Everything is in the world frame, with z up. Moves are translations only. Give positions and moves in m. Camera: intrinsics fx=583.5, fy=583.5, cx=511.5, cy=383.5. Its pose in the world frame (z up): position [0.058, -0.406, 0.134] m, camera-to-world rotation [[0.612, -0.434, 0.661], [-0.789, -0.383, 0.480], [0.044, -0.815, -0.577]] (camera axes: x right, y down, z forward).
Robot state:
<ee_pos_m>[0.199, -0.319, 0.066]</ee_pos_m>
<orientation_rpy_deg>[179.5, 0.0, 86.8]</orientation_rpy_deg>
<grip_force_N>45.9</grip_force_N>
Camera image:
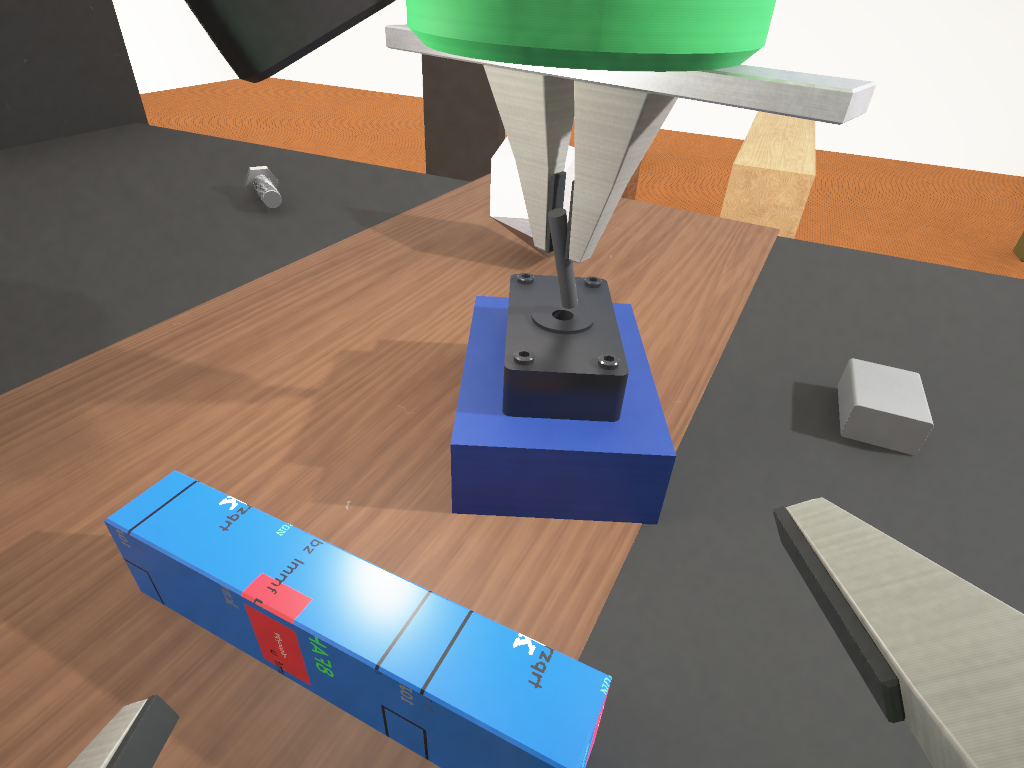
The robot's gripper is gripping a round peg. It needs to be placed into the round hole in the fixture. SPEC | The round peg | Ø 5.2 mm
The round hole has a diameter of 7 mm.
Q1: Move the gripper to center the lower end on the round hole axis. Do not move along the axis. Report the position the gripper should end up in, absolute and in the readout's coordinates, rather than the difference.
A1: [0.196, -0.319, 0.066]

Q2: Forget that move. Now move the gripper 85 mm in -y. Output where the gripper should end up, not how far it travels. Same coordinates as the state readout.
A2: [0.199, -0.404, 0.066]
